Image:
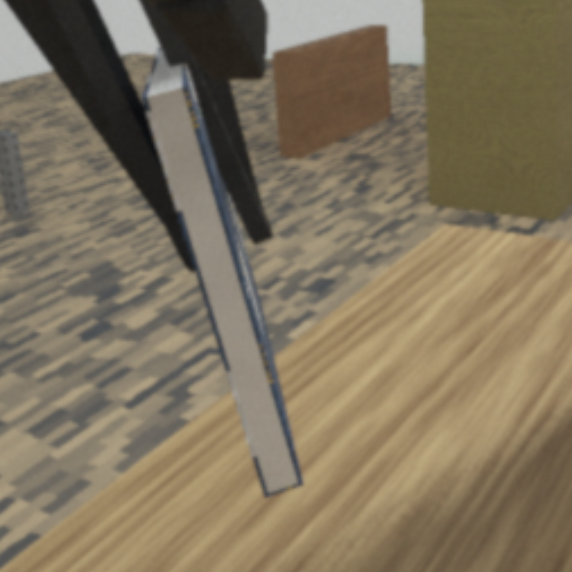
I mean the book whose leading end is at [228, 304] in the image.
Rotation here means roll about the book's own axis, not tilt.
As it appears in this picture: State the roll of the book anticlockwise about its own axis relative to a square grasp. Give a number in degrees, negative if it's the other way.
-8

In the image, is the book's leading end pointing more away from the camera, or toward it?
Toward
